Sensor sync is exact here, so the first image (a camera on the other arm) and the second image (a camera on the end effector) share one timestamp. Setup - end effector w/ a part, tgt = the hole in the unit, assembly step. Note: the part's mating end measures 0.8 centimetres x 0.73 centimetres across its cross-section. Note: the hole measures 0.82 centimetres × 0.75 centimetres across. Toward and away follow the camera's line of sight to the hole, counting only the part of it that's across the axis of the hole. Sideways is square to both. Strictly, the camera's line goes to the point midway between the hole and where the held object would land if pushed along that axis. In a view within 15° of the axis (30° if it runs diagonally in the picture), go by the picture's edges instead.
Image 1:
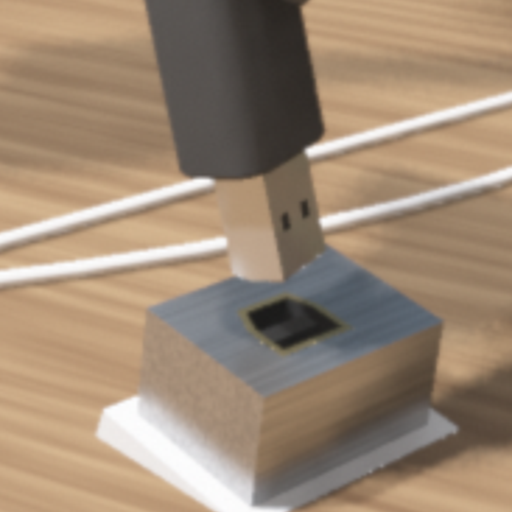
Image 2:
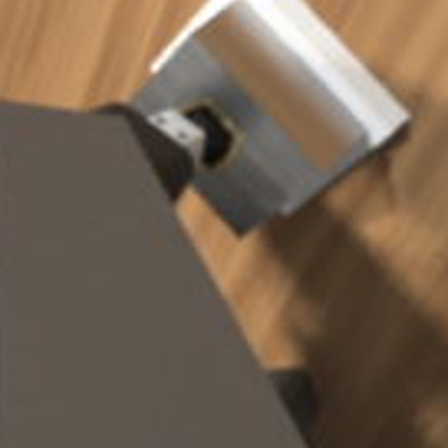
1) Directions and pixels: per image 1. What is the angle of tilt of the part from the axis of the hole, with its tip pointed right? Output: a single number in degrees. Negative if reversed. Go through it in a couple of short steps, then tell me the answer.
Tip at (276, 266)
20 mm back along its center line: (239, 81)
If it were straight, that would be at (298, 92)
The difference has a component of 60.4 px left
At about 10.0 px/mm, that's 60.4 / 10.0 = 6.0 mm
Its back end leans asin(6.0 / 20) = 17° that way, so its tip points right
=> 17
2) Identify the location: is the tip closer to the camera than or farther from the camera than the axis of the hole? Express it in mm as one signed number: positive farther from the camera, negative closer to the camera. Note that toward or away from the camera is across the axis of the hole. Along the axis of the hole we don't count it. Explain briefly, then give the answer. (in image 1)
Image 1: tip at (276, 266), hole at (289, 321)
Image 2: tip at (175, 143), hole at (205, 134)
Let g be the gap along the axis, d the offset away from image 1's camera, and s the offset to the right in image 1
s ≈ -2.0 mm
In image 1 it looks 5.4 mm out along the axis: 0.85 g + 0.53 d = 5.4
In image 2 it looks 3.7 mm out along the axis: 0.68 g - 0.54 d + 0.5 s = 3.7
Solving: g = 6.6 mm, d = -0.4 mm
=> -0.4
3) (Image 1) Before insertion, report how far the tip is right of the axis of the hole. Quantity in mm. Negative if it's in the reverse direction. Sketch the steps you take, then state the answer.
Tip at (276, 266), hole at (289, 321)
Gap along the axis ≈ 6.6 mm
Pushed straight in, it lands at (270, 321)
Its miss has a component of 19.3 px left
Scale that way ≈ 9.59 px/mm
Offset = 19.3 / 9.59 = 2.0 mm
=> -2.0
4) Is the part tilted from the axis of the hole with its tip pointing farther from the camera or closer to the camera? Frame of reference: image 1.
closer
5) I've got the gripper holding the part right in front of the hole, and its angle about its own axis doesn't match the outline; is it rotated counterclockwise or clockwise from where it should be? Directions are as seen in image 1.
It's rotated 15° counterclockwise from where it should be.
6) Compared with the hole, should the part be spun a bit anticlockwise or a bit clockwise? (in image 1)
clockwise
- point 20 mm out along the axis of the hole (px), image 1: (311, 151)
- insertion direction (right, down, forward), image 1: [-0.12, 0.93, 0.36]
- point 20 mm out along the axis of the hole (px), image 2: (123, 205)
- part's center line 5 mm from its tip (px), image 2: (159, 150)
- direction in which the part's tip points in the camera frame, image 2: [0.53, -0.29, 0.80]
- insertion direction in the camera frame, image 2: [0.63, -0.53, 0.56]
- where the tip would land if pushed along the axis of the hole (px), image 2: (201, 120)
